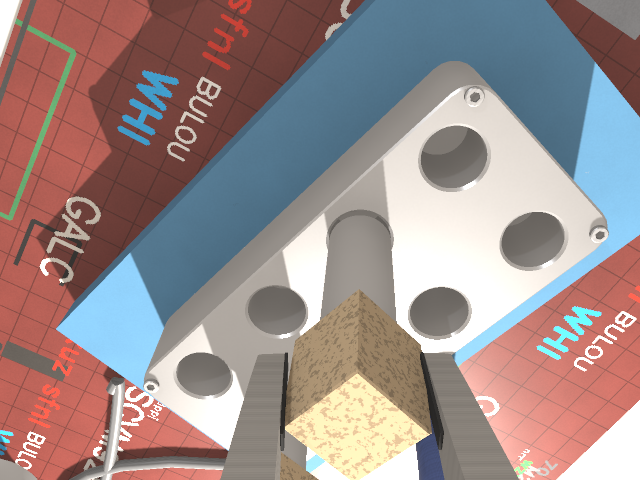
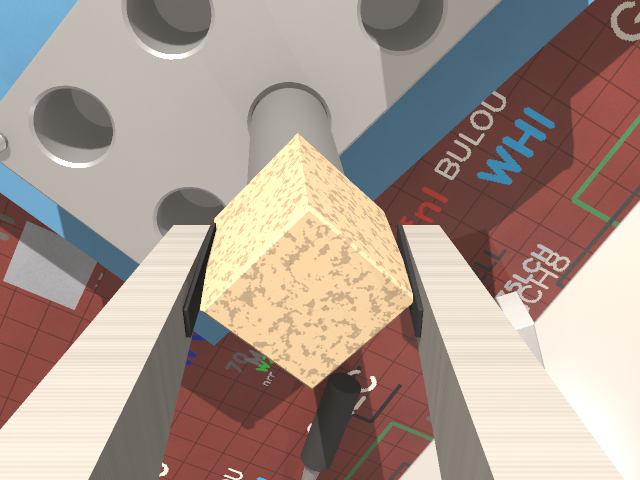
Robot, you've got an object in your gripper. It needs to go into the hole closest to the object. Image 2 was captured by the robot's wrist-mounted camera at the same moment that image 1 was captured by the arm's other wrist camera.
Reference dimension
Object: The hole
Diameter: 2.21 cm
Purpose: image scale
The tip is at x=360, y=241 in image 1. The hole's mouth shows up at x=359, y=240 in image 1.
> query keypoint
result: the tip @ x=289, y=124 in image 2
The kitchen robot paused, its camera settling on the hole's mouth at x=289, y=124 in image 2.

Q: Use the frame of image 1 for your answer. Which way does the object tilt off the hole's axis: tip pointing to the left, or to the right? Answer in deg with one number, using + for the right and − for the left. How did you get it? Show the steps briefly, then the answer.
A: Tip at x=360, y=241
50 mm back along its center line: x=358, y=321
If it were straight, that would be at x=366, y=321
The difference has a component of 8.1 px to the left
At about 3.52 px/mm, that's 8.1 / 3.52 = 2.3 mm
Its back end leans asin(2.3 / 50) = 3° that way, so its tip points to the right
So: 3
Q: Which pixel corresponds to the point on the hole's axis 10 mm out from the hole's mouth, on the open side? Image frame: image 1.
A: x=360, y=253
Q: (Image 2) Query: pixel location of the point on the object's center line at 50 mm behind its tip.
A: x=297, y=195
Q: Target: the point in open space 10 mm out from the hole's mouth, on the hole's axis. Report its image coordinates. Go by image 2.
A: x=289, y=135
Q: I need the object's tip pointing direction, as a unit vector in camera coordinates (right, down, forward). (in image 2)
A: [-0.08, -0.46, 0.88]
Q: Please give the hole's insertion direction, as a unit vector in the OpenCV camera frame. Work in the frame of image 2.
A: [-0.03, -0.47, 0.88]
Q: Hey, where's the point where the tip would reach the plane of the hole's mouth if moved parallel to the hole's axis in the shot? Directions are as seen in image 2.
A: x=289, y=124
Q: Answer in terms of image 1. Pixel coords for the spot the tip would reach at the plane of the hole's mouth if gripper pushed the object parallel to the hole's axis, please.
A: x=359, y=240
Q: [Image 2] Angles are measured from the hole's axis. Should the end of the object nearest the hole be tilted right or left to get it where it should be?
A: right
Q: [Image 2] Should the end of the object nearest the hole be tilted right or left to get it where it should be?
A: right
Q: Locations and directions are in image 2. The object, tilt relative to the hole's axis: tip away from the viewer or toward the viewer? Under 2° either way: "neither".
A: neither
